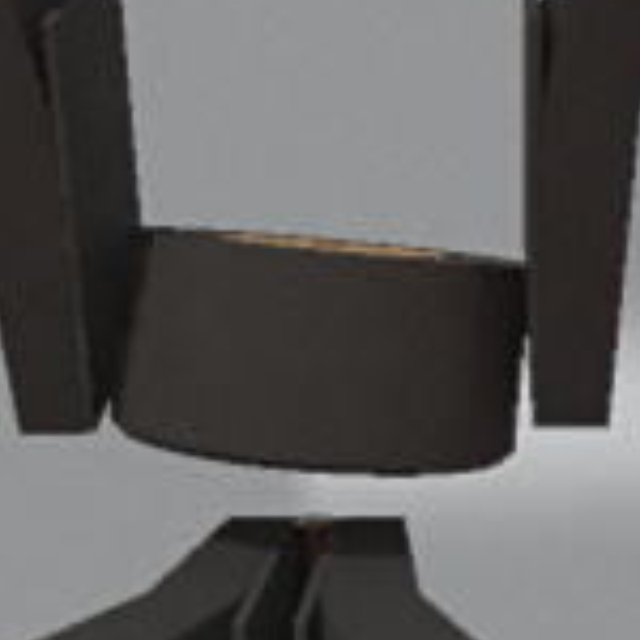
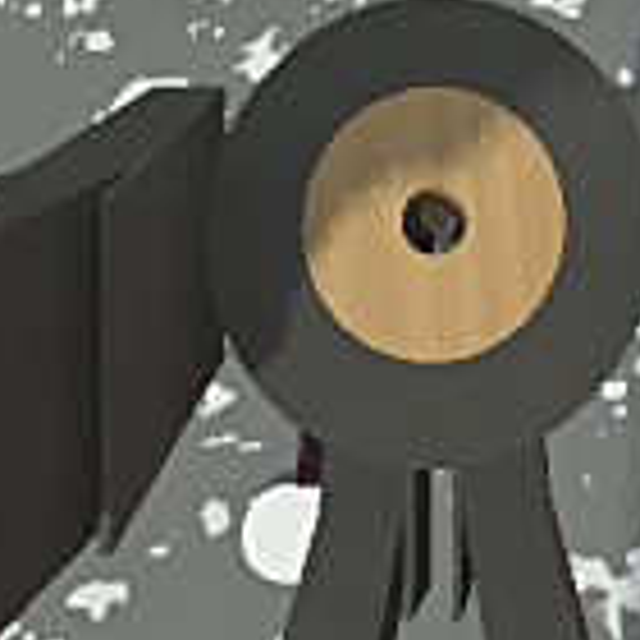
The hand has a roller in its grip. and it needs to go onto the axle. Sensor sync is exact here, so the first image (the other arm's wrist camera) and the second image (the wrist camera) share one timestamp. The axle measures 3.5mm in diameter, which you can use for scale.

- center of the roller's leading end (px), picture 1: [313, 438]
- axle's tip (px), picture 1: [315, 517]
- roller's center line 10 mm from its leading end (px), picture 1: [325, 320]
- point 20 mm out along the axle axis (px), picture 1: [316, 283]
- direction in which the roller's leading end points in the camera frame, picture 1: [-0.09, 0.99, -0.04]
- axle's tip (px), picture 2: [436, 215]
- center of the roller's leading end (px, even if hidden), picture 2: [430, 236]
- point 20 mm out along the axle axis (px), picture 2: [418, 210]
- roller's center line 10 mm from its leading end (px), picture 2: [432, 227]
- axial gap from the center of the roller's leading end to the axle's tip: 7 mm
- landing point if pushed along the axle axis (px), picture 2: [436, 237]
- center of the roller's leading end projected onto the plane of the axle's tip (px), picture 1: [313, 522]
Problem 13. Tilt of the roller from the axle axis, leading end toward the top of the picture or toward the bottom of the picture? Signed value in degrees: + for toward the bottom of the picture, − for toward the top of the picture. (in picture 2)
3.5
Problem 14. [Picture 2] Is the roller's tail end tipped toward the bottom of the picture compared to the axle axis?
no
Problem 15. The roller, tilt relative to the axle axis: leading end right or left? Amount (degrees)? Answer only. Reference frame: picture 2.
5.0° left
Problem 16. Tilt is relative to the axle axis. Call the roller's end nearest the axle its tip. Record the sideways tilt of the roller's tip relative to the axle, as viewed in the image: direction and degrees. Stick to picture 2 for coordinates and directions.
Left, 5.0°
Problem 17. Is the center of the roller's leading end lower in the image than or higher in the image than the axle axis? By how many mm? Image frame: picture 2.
2 mm lower
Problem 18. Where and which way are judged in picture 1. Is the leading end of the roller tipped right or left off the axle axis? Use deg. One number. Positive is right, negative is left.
-5.4
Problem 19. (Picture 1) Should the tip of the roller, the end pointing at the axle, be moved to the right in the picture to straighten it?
Yes
